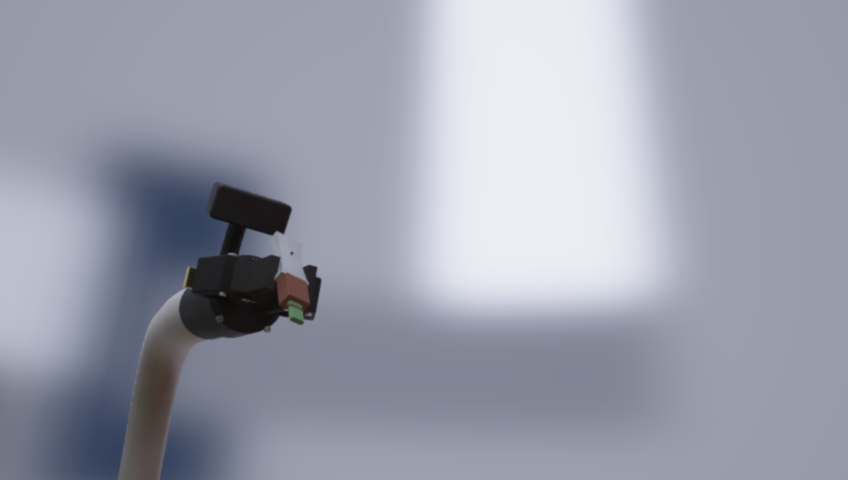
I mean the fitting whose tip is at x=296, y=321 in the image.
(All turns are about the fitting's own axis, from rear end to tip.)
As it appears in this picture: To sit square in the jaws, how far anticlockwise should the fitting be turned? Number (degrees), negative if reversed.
13

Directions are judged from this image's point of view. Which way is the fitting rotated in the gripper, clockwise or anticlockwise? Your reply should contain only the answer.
clockwise

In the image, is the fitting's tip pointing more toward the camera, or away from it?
toward
